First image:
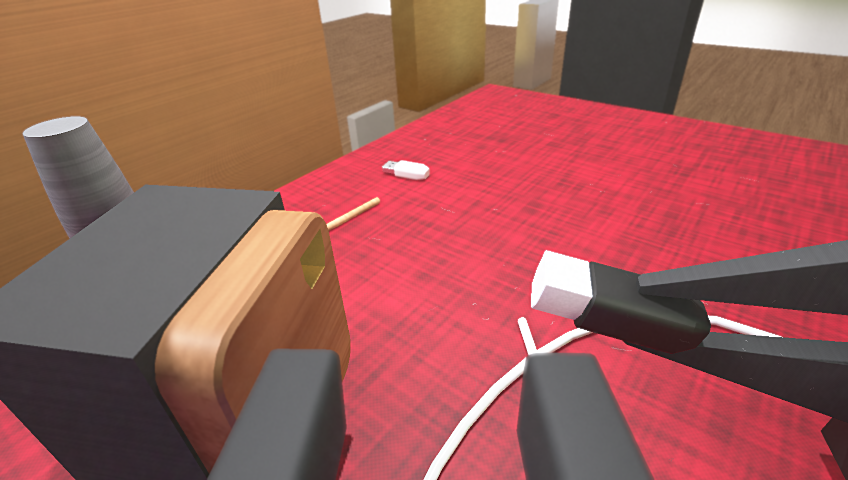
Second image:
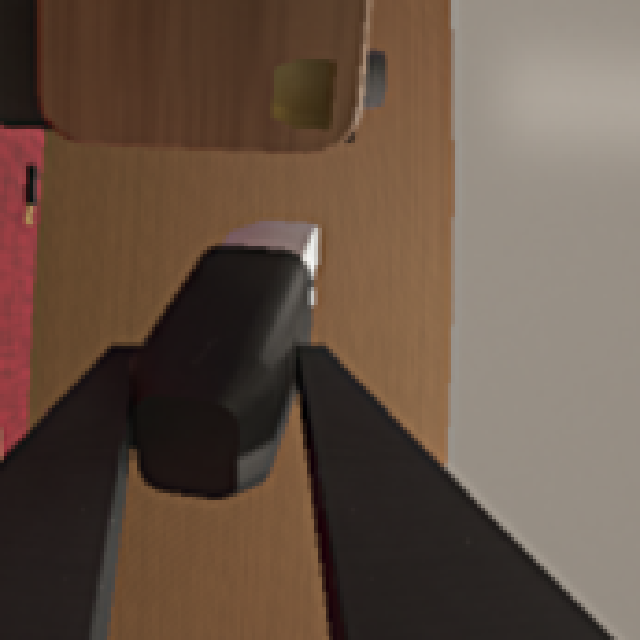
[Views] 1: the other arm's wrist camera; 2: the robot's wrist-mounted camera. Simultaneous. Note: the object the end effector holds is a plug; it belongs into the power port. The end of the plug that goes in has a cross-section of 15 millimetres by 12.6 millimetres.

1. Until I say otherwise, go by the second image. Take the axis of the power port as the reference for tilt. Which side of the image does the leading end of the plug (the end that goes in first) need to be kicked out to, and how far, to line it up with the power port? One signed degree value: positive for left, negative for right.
13°
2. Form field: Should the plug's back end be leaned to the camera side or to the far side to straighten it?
The back end should be leaned 5° to the far side.
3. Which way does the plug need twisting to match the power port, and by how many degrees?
Clockwise, 3°
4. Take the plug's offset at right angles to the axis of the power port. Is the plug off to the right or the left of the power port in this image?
The left
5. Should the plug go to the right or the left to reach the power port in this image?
The right
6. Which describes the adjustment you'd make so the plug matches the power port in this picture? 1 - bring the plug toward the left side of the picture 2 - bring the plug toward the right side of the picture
2
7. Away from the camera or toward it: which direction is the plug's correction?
Toward the camera.
